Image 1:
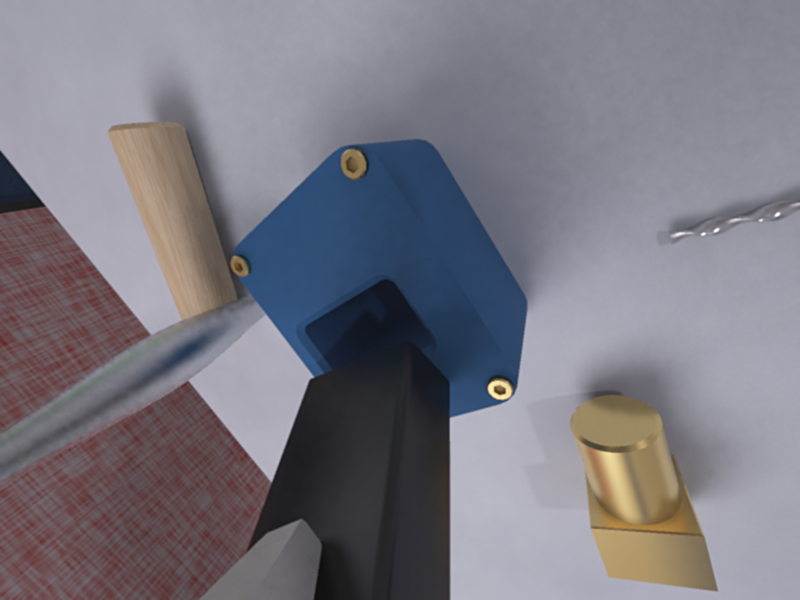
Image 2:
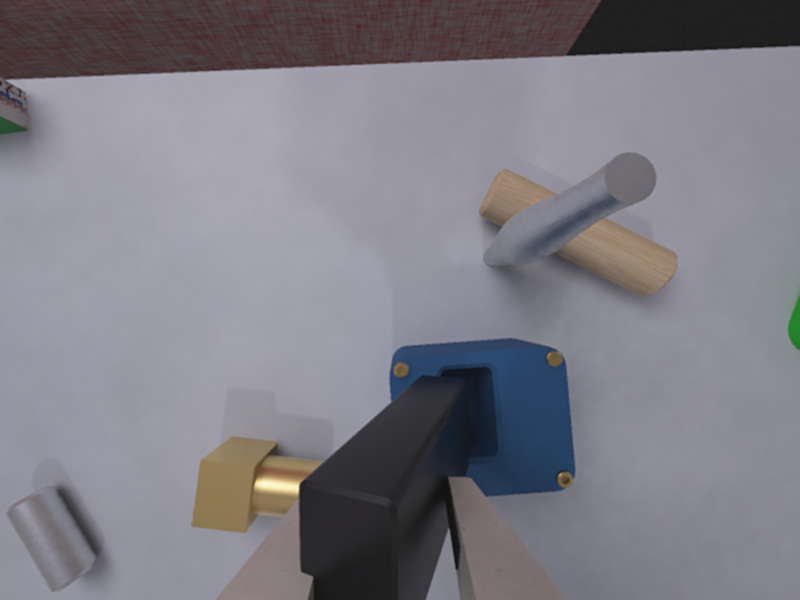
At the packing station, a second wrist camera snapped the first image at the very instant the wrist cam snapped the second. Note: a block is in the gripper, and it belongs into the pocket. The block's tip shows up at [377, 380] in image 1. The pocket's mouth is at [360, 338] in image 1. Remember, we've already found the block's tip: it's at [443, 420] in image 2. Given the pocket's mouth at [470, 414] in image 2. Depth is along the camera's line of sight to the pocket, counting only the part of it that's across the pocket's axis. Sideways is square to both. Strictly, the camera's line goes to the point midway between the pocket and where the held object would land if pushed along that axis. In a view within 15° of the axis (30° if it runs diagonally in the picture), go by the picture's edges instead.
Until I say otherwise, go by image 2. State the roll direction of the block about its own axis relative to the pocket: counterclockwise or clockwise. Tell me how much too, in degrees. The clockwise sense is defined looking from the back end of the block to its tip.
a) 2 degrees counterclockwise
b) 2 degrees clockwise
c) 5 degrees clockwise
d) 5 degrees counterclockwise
c
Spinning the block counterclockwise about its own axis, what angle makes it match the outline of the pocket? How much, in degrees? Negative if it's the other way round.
5
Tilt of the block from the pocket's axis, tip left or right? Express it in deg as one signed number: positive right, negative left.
20
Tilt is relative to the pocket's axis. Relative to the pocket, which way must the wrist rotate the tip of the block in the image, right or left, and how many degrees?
Left, 20 degrees
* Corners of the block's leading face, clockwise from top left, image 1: [310, 379], [409, 339], [448, 381], [352, 411]
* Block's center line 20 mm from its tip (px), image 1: [364, 447]
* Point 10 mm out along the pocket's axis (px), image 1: [343, 357]
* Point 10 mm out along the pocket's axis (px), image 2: [475, 421]
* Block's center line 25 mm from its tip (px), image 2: [427, 447]
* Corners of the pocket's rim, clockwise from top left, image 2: [440, 370], [492, 366], [500, 457], [447, 461]
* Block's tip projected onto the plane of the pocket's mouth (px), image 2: [442, 417]
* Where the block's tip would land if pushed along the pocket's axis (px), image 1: [384, 370]
